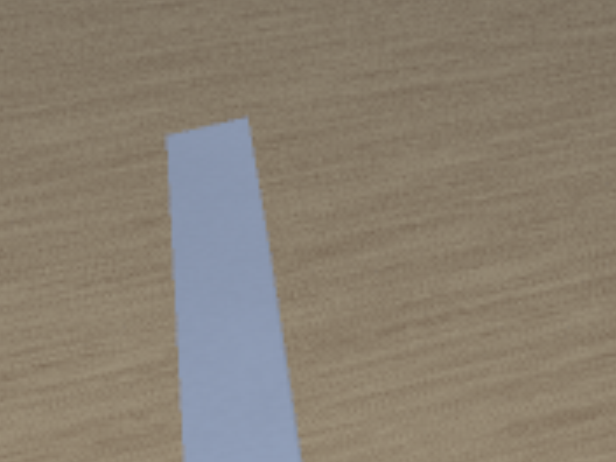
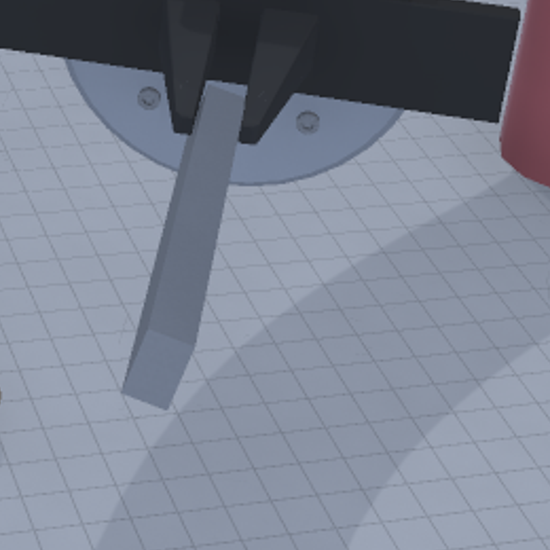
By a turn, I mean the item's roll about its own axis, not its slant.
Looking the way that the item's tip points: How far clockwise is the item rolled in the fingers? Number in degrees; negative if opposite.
-13.0

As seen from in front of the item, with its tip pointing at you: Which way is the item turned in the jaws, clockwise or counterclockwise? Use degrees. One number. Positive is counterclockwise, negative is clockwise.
-13.0

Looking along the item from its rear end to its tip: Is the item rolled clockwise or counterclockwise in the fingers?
Counterclockwise
